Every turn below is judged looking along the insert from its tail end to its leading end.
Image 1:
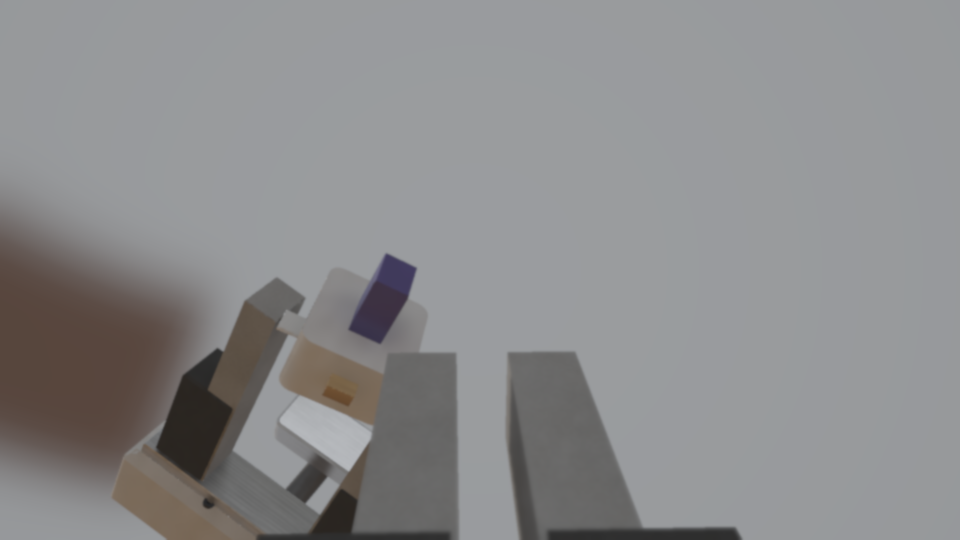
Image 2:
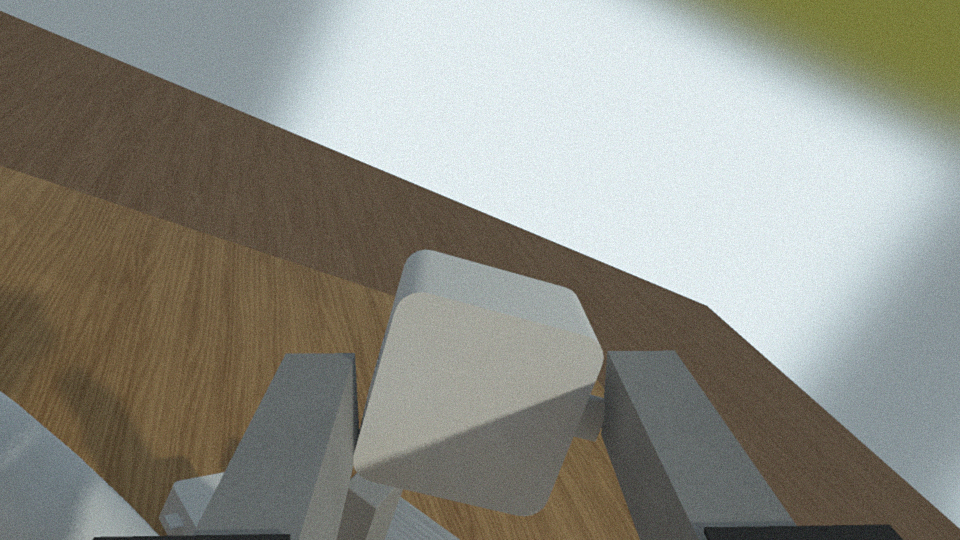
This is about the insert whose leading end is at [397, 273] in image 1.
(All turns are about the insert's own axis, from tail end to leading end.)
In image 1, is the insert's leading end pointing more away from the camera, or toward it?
Toward
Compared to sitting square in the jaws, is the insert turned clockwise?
Yes
